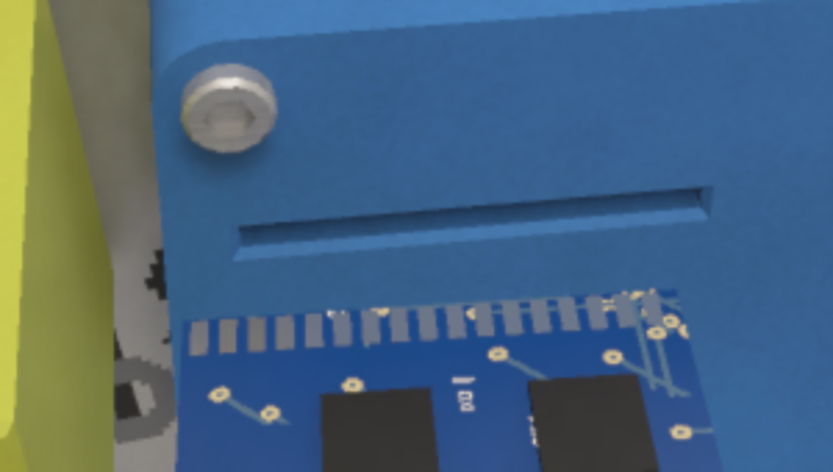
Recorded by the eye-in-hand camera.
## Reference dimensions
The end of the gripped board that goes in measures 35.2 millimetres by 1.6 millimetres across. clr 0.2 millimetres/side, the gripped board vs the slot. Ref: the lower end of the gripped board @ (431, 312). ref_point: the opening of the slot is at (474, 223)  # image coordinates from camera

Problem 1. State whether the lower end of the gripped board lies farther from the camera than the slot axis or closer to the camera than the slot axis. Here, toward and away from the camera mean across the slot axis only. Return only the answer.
closer
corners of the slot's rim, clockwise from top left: (239, 232), (704, 193), (702, 213), (240, 253)
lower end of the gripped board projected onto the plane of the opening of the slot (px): (413, 208)
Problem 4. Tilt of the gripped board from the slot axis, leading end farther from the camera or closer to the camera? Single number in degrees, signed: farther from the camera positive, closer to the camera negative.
6
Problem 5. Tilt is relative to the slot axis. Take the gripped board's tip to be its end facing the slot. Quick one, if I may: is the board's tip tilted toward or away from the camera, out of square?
Away
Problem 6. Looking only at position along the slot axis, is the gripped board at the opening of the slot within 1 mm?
no
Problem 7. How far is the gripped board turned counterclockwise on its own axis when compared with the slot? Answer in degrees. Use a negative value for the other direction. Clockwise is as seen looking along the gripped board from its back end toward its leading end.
1
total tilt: 6 degrees
